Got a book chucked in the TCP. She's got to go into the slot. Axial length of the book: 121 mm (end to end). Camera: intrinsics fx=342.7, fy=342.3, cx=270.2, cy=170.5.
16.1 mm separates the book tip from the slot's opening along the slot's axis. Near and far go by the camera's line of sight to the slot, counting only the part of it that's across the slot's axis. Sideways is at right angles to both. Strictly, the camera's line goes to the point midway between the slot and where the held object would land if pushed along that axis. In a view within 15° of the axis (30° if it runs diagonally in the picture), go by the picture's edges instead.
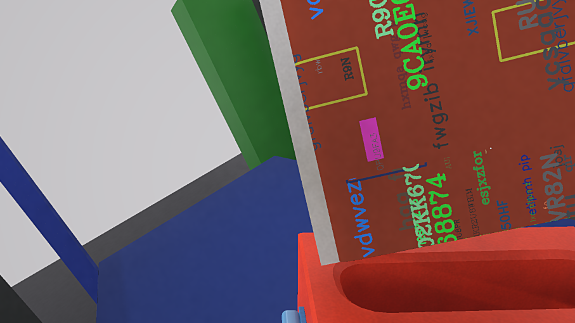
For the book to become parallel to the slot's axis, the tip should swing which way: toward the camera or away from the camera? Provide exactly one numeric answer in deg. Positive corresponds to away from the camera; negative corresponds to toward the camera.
+3
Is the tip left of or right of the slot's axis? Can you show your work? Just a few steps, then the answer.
Tip at (464, 222), slot at (483, 276)
Gap along the axis ≈ 16.1 mm
Pushed straight in, it lands at (454, 277)
Its miss has a component of 27.7 px left
Scale that way ≈ 4.55 px/mm
Offset = 27.7 / 4.55 = 6.1 mm
Final answer: left
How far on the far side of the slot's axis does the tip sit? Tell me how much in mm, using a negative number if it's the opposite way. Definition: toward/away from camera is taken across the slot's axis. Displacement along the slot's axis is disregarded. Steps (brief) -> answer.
Tip at (464, 222), slot at (483, 276)
Gap along the axis ≈ 16.1 mm
Pushed straight in, it lands at (454, 277)
Its miss has a component of 8.7 px toward the camera
Scale that way ≈ 2.03 px/mm
Offset = 8.7 / 2.03 = 4.3 mm
Final answer: -4.3
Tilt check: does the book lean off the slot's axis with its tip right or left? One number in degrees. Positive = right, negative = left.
+17
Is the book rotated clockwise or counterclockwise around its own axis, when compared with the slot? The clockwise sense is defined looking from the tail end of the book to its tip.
clockwise
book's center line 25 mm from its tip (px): (446, 122)
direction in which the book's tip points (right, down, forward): [0.23, 0.97, 0.11]
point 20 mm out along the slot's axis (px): (497, 206)
